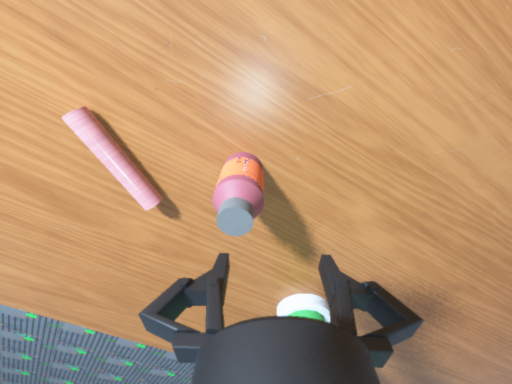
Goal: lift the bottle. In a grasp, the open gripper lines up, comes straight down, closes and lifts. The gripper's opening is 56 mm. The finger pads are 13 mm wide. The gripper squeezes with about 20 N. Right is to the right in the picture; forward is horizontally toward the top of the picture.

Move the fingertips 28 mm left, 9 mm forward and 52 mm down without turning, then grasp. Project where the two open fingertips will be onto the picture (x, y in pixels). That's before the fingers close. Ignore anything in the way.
[202, 201] and [271, 202]

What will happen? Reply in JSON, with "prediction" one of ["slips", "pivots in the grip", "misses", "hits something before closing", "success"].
{"prediction": "success"}

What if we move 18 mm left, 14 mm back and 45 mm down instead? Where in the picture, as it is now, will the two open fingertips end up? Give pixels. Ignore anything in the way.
[215, 229] and [282, 230]

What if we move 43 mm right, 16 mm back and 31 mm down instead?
[290, 244] and [362, 245]

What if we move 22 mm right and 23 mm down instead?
[264, 235] and [343, 237]

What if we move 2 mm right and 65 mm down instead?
[241, 202] and [304, 203]

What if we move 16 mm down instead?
[232, 242] and [314, 243]

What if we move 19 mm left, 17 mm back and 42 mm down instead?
[214, 234] and [281, 235]

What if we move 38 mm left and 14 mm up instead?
[160, 279] and [258, 281]
